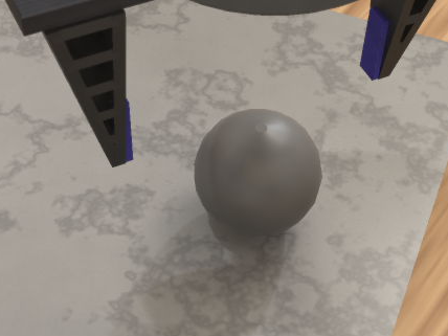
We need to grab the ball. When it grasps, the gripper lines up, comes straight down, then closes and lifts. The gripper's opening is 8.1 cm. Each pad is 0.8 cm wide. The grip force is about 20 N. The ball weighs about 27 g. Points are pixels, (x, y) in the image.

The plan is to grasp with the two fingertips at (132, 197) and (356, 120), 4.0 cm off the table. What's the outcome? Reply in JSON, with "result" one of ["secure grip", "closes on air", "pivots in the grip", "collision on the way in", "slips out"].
{"result": "slips out"}
